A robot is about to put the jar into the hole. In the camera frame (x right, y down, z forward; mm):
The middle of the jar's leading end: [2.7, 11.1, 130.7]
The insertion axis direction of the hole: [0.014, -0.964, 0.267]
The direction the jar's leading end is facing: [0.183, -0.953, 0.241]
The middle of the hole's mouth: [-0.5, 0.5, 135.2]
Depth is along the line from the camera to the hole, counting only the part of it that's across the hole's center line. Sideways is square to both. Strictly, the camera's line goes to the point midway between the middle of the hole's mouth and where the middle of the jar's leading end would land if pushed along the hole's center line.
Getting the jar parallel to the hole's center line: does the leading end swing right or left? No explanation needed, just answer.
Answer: Left
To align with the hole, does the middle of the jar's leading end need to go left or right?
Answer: Left
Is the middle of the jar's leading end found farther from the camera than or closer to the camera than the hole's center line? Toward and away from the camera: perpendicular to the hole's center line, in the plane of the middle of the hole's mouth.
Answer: Closer
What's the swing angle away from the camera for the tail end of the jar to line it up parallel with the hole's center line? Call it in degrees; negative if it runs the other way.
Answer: -1
